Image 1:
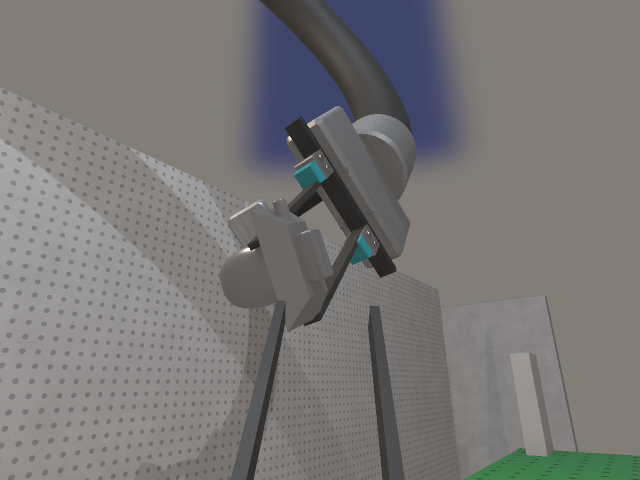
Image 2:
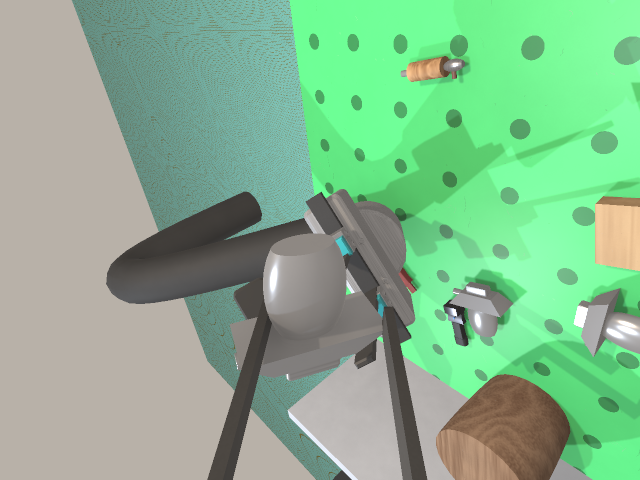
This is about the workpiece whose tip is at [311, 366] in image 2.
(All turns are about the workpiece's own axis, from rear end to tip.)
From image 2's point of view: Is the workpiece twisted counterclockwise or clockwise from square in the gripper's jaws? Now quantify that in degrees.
Counterclockwise, 23°

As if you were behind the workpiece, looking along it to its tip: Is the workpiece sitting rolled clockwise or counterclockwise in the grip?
Counterclockwise
